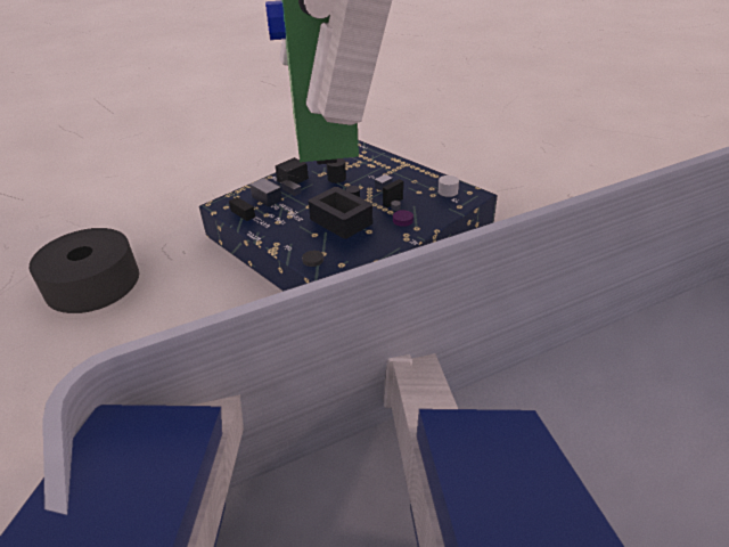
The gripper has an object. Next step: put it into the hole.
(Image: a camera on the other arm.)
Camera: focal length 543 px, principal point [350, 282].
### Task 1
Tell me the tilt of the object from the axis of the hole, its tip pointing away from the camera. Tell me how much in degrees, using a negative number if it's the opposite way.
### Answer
1

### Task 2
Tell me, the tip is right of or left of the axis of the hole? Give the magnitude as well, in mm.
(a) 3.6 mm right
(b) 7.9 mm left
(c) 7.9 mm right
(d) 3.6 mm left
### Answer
d

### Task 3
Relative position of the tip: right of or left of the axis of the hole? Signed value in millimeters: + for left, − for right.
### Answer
3.6

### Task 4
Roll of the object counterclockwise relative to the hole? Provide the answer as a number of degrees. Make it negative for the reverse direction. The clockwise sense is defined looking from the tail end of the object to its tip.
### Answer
-35

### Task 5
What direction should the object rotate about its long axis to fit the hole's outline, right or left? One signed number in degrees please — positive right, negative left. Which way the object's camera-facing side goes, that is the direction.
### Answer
35

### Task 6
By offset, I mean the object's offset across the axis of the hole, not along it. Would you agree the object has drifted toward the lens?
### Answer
Yes

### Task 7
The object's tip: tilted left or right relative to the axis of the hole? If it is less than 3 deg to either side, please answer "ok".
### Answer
ok
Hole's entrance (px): [339, 202]
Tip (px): [325, 155]
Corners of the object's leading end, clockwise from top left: [314, 149], [332, 147], [336, 162], [317, 164]
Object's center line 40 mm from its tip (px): [315, 14]
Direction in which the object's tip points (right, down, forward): [0.04, 0.77, 0.63]
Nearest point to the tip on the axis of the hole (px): [336, 150]
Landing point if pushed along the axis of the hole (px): [329, 207]
